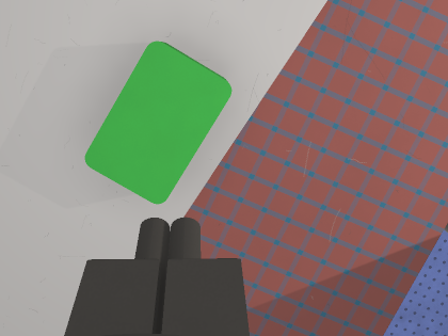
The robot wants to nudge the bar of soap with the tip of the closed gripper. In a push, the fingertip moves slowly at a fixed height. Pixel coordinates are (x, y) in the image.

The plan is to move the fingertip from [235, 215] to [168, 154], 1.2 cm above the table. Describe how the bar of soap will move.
It slides, and turns clockwise by about 20° (seen from above).
